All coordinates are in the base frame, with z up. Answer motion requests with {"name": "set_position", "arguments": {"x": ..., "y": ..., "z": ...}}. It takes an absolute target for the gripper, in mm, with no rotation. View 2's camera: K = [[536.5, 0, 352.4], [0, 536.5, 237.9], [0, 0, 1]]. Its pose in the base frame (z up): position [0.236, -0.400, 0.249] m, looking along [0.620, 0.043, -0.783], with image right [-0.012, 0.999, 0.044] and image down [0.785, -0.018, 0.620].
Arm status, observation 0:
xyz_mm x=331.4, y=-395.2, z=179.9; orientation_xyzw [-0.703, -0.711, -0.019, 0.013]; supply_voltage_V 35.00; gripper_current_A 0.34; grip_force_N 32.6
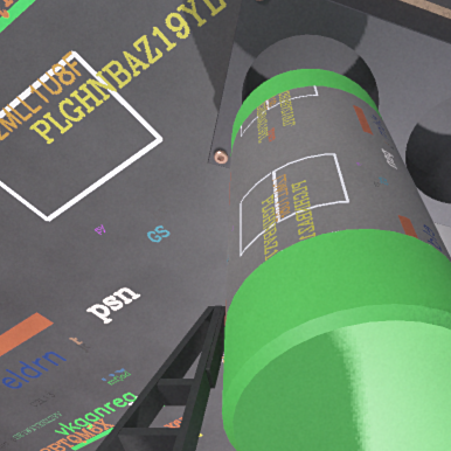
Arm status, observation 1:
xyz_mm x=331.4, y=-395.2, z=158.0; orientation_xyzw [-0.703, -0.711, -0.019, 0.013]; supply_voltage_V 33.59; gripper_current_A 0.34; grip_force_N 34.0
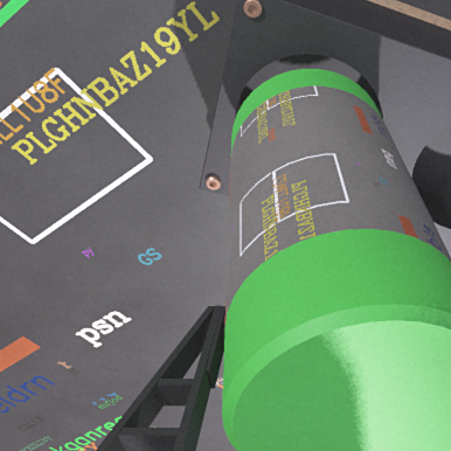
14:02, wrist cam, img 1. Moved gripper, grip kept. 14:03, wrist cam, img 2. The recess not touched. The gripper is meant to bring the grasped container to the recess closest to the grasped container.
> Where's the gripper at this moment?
x=331.4, y=-395.2, z=158.0
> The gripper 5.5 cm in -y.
{"name": "set_position", "arguments": {"x": 331.4, "y": -450.2, "z": 158.0}}
